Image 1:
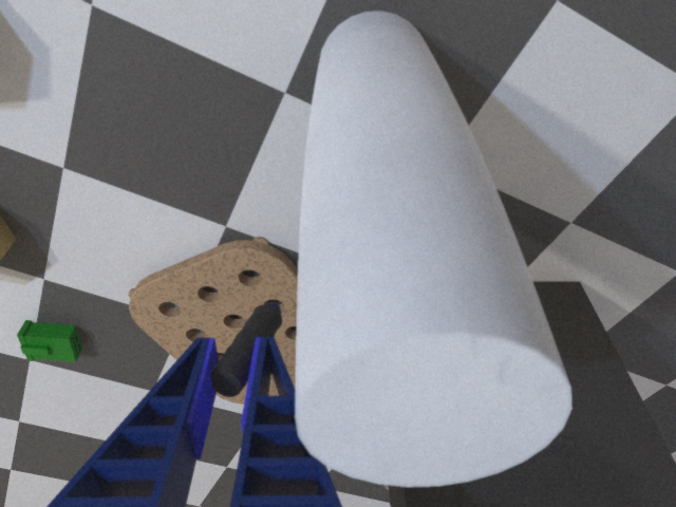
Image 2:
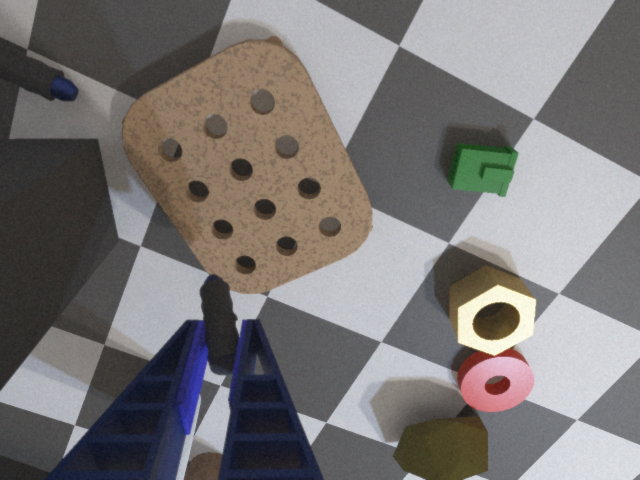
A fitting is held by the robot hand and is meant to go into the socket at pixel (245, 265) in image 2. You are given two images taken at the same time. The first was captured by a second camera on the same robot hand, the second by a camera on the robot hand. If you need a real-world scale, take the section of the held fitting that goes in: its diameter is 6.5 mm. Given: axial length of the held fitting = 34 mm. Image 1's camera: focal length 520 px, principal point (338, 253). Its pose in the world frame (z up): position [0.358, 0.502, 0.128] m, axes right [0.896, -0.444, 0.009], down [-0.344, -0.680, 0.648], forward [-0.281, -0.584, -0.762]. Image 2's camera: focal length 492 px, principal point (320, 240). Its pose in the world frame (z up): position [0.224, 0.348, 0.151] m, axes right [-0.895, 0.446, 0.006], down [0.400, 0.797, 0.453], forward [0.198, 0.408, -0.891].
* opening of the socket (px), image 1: (249, 278)
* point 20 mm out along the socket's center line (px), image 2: (236, 297)
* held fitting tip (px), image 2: (213, 278)
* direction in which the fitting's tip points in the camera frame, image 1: [0.25, -0.47, 0.85]
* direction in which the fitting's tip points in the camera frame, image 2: [-0.27, -0.60, 0.75]
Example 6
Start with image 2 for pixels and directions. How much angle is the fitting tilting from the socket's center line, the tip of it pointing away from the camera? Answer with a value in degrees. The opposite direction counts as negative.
-6
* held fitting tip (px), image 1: (274, 307)
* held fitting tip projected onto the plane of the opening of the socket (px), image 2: (219, 261)
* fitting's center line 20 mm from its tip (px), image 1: (248, 348)
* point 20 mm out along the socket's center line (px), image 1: (241, 325)
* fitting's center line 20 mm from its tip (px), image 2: (220, 325)
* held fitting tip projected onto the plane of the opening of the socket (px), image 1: (277, 281)
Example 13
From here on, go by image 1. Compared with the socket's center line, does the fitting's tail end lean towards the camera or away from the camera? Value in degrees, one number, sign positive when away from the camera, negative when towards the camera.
-8
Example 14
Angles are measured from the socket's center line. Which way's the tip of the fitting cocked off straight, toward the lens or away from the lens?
Away
